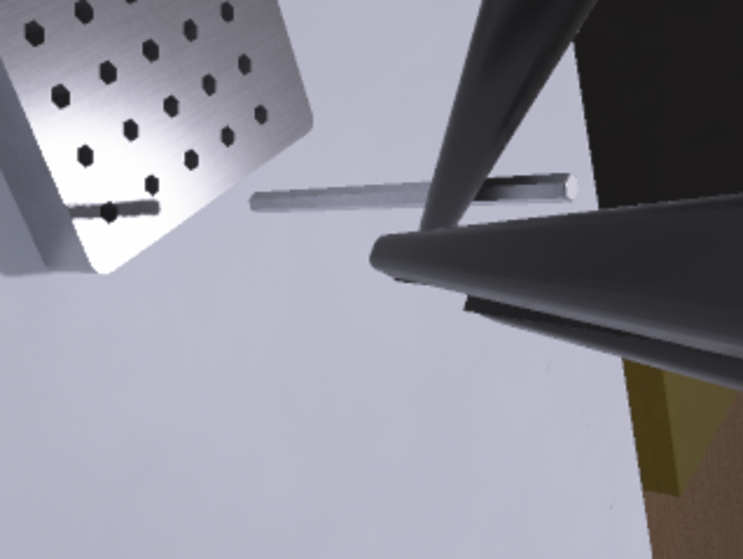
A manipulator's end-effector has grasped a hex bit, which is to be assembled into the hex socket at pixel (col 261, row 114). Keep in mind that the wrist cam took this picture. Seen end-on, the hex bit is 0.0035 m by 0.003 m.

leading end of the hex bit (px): [255, 202]
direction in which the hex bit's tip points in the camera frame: [-0.62, -0.06, 0.78]
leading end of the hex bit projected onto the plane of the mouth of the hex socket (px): [197, 206]
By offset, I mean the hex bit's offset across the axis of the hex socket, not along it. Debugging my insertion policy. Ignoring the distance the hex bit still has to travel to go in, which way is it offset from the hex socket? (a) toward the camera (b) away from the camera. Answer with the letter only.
a
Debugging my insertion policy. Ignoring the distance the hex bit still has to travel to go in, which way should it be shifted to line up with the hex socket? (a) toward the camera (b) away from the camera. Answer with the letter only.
b
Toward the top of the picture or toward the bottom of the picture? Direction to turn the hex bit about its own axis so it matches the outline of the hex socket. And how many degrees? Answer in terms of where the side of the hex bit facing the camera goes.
Can't tell exactly from this view: somewhere between 45° up and 1° up. A closer look or another angle would help.
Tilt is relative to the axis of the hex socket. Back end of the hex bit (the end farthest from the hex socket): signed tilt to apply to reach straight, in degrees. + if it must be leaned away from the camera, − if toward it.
5°
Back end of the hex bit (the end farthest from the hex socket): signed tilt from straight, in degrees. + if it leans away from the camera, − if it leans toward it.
-5°
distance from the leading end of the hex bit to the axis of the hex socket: 24.0 mm
